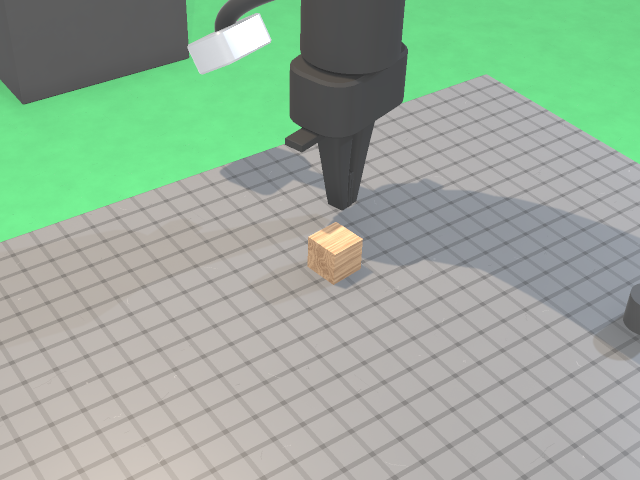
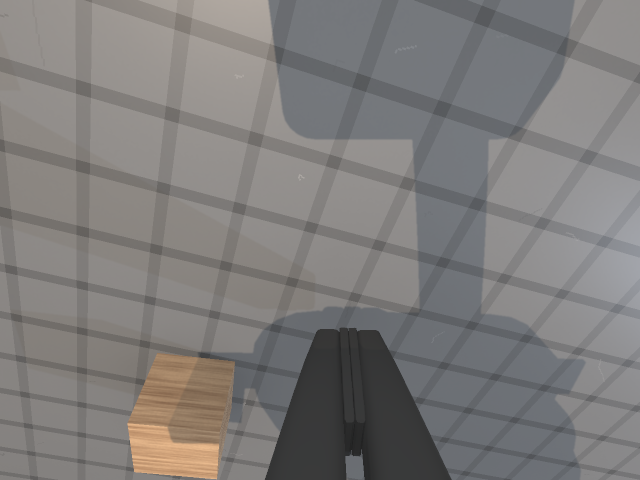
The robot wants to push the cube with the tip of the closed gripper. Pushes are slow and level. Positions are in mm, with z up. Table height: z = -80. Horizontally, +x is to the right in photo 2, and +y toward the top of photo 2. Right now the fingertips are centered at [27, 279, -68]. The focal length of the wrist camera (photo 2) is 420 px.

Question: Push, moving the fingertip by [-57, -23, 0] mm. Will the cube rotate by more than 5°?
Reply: Yes.

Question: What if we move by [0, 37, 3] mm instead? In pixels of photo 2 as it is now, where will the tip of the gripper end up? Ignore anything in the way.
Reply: [352, 244]

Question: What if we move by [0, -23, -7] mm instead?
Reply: [343, 376]
